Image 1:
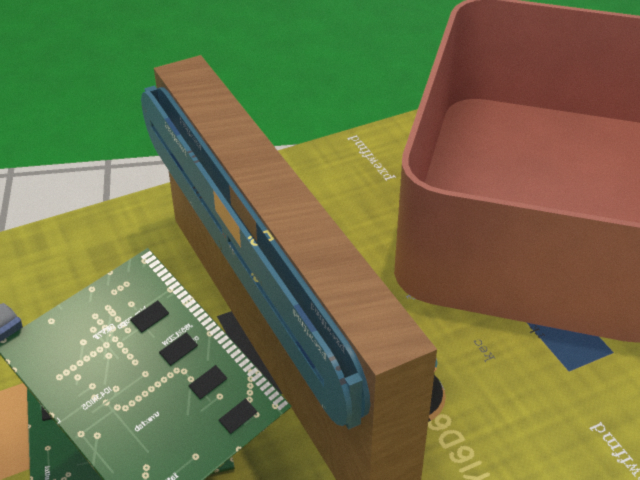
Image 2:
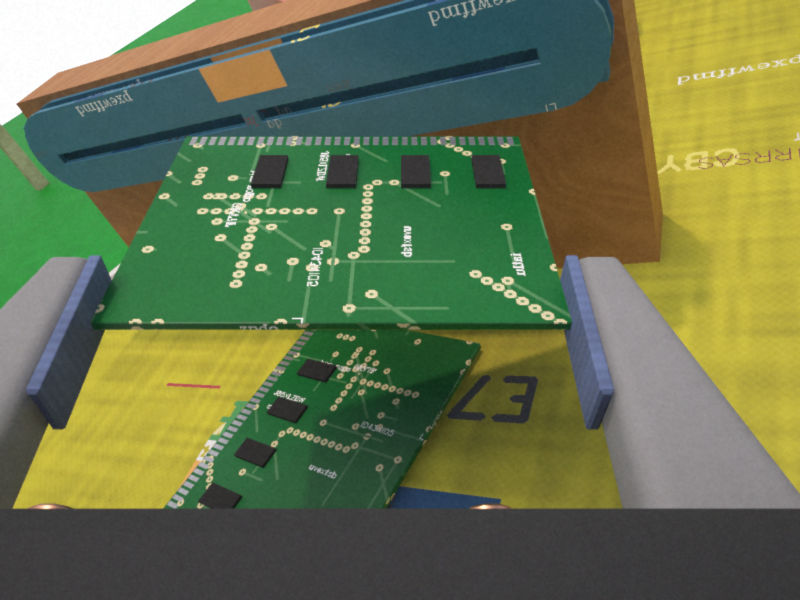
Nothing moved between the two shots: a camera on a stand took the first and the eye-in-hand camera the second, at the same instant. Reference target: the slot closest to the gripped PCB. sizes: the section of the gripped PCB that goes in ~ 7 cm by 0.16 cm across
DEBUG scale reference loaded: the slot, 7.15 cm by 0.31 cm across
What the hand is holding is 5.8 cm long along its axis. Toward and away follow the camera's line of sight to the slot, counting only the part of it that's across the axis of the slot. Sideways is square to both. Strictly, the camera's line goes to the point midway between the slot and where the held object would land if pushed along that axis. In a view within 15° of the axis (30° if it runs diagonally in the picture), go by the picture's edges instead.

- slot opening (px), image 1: (272,305)
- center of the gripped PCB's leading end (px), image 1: (217,325)
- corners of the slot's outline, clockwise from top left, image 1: (227,235), (323,379), (323,386), (227,242)
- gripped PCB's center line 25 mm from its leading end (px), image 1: (156,370)
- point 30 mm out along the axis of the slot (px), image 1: (185,338)
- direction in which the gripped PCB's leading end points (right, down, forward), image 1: [0.70, -0.50, 0.52]
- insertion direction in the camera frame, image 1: [0.89, -0.32, 0.34]
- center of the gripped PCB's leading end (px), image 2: (352,139)
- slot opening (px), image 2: (383,89)
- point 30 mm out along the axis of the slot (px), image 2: (336,164)
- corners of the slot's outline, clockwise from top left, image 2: (256,111), (536,48), (539,62), (262,121)
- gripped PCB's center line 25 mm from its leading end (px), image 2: (345,204)
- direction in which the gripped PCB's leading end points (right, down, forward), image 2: [0.00, -0.66, 0.75]
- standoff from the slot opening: 18.6 mm
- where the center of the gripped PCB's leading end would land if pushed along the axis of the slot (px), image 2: (380,95)
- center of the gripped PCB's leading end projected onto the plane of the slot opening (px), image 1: (270,305)
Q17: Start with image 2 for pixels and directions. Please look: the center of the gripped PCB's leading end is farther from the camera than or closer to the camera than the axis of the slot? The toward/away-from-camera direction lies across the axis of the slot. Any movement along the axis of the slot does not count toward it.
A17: farther
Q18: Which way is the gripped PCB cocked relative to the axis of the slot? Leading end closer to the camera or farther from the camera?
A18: farther
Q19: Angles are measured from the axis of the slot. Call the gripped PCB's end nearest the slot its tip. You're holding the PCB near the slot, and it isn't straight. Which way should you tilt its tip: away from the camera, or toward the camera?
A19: toward
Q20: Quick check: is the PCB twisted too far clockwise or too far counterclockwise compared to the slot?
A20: clockwise
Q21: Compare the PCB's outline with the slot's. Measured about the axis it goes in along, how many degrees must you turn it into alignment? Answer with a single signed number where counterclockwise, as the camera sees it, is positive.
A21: +21 degrees
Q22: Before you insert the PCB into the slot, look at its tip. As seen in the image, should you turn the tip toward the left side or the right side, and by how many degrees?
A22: The right side, 12 degrees
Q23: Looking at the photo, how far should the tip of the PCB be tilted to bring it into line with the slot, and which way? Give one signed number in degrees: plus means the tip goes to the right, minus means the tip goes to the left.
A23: 12°
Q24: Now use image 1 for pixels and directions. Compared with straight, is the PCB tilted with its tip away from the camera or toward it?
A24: It's tilted with its tip away from the camera.
